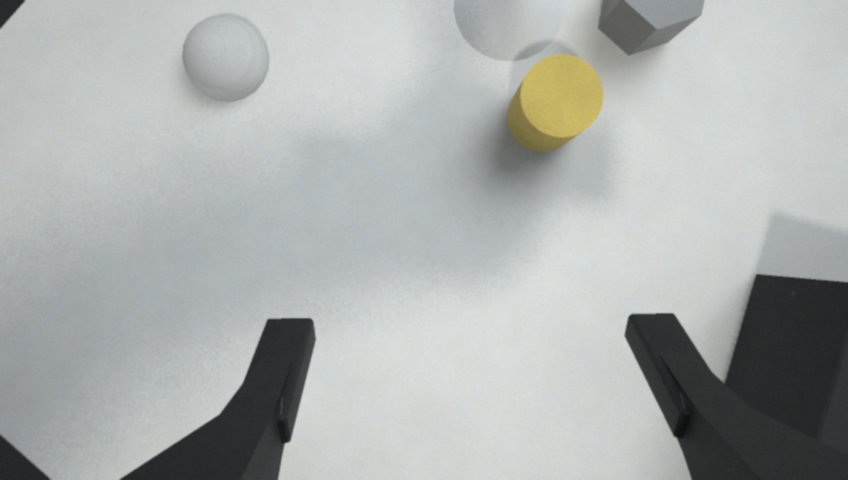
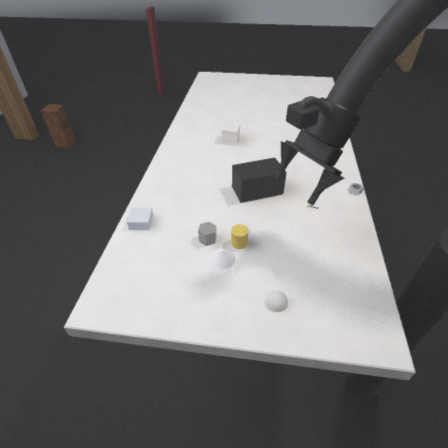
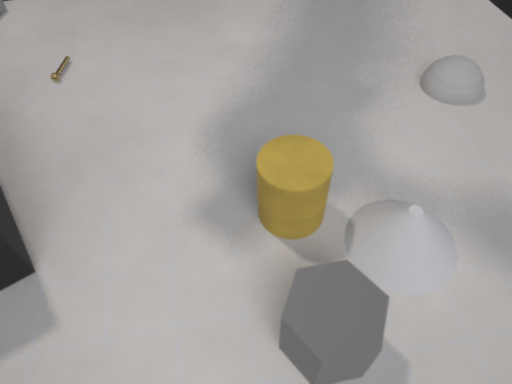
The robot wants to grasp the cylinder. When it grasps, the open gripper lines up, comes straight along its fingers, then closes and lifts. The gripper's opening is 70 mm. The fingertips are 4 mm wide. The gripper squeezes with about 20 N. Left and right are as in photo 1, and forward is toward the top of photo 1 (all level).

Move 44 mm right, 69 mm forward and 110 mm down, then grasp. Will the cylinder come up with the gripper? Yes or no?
Yes

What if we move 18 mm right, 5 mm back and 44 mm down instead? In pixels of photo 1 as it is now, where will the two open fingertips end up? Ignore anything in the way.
(404, 322) and (634, 319)

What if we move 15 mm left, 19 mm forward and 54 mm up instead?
(121, 245) and (657, 238)

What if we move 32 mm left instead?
(175, 329) and (485, 324)
